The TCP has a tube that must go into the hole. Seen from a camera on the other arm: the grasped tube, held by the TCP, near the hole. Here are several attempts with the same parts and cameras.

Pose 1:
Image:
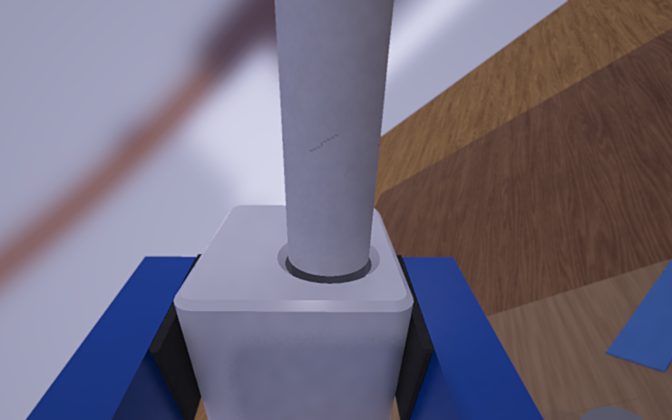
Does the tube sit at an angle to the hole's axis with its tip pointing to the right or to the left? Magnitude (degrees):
0°

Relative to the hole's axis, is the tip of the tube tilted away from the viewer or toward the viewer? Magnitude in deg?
0°

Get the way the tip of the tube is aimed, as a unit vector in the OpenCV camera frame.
[-0.01, 0.85, 0.53]

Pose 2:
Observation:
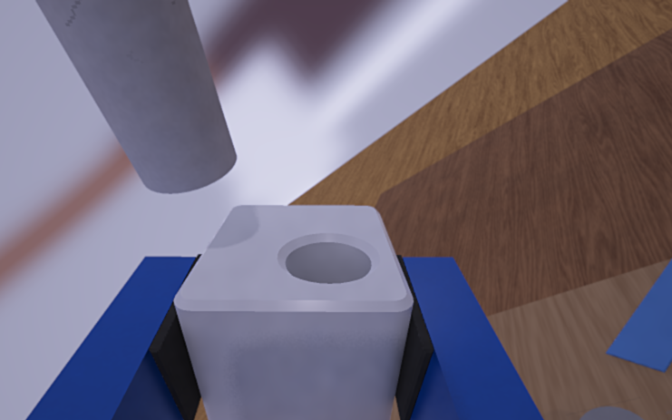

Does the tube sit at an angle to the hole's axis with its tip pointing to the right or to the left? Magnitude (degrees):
Right, 9°

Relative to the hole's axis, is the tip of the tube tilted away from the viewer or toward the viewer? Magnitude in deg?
Away, 15°

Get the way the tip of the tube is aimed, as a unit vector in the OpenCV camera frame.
[0.10, 0.66, 0.75]

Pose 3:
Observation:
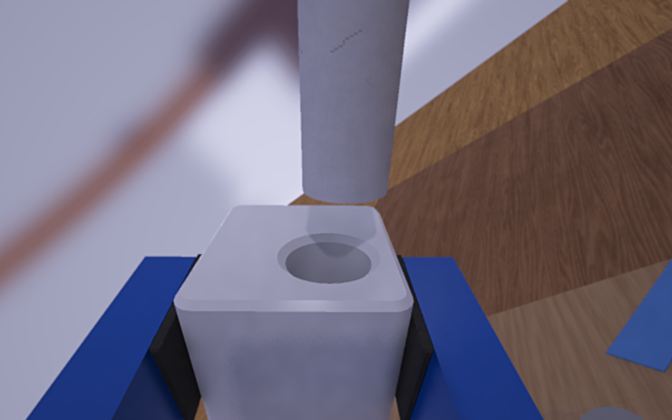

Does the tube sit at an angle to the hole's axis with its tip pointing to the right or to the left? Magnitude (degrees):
0°

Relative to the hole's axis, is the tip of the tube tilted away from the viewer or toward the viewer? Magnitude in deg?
0°

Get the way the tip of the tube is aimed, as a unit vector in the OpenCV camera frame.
[-0.01, 0.85, 0.53]

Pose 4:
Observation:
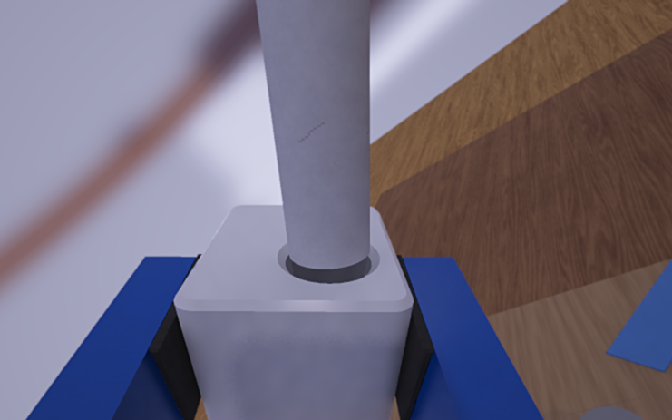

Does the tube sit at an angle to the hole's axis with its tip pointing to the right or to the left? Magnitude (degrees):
Right, 5°

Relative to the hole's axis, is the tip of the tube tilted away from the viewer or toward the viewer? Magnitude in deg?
Toward, 4°

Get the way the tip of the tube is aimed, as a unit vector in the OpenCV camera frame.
[0.07, 0.88, 0.47]

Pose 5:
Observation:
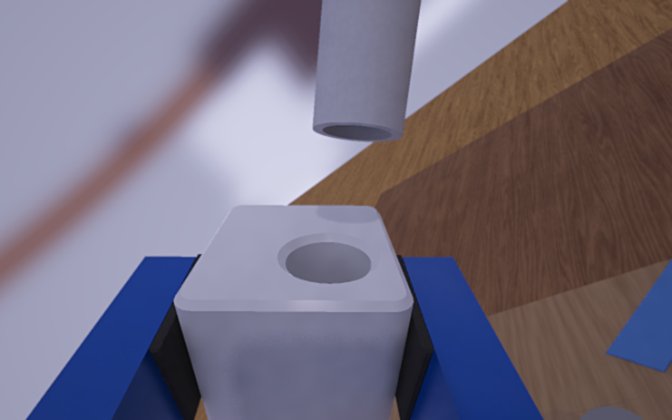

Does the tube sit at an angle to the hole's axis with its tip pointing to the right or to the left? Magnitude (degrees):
Left, 4°

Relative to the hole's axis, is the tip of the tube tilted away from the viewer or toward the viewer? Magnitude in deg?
Toward, 20°

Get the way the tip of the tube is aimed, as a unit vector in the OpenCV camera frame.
[-0.09, 0.97, 0.22]

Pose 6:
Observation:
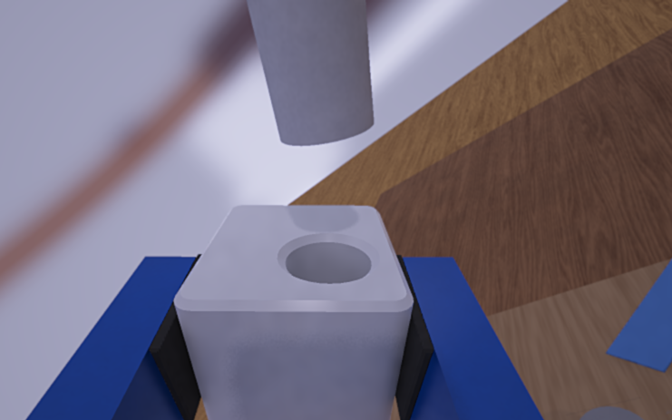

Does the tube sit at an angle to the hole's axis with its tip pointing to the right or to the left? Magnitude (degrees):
Right, 10°

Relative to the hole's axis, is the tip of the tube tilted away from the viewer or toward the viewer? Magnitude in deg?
Away, 5°

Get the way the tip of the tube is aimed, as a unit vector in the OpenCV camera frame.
[0.17, 0.79, 0.59]
